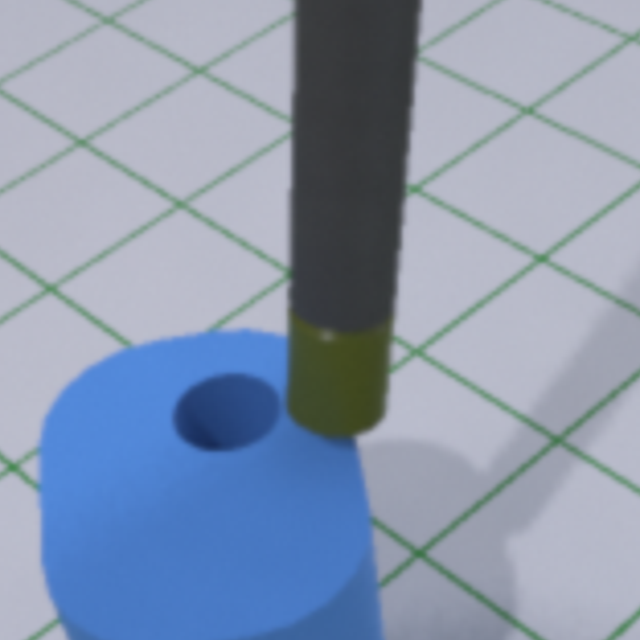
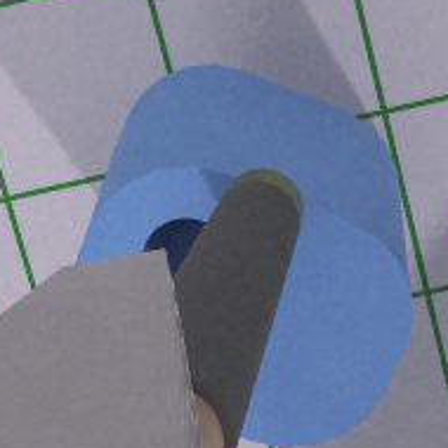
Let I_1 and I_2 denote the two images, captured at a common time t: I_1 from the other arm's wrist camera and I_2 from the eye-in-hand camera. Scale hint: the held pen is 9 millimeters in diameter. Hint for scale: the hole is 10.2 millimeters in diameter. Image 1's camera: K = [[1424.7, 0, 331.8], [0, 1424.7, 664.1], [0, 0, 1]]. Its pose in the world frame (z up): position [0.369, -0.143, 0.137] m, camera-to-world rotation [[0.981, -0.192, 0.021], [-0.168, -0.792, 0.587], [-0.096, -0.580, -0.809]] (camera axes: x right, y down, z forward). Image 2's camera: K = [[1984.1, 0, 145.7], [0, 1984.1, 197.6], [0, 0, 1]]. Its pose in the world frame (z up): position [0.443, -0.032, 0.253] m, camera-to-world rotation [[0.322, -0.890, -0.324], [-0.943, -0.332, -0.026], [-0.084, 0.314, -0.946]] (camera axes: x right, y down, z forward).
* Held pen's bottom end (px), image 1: [336, 414]
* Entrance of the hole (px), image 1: [226, 411]
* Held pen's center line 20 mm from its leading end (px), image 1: [346, 211]
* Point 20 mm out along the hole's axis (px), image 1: [188, 234]
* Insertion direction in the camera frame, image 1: [0.10, 0.58, 0.81]
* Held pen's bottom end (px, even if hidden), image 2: [263, 208]
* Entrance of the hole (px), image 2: [187, 261]
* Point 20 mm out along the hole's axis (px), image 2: [174, 328]
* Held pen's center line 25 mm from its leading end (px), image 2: [246, 246]
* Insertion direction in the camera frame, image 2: [0.08, -0.31, 0.95]
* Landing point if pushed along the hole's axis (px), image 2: [263, 201]
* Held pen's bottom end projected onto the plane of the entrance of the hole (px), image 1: [338, 434]
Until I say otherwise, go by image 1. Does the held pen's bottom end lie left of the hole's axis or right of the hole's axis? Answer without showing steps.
Right
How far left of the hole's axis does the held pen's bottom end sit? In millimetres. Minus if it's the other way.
-10
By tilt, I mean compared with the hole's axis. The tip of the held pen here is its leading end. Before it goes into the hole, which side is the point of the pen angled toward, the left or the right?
It's angled toward the left.
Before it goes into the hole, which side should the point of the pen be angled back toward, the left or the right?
It should be angled back toward the right.
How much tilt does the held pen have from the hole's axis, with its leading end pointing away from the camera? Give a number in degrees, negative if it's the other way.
-6
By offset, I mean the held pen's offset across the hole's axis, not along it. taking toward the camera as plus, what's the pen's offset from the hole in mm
+5 mm
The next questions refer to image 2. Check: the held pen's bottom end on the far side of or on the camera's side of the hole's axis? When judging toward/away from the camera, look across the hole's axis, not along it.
Camera's side
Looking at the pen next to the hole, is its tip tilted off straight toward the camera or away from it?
Its tip is tilted off away from the camera.
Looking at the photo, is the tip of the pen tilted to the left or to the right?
To the right.
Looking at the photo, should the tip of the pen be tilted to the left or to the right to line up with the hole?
To the left.
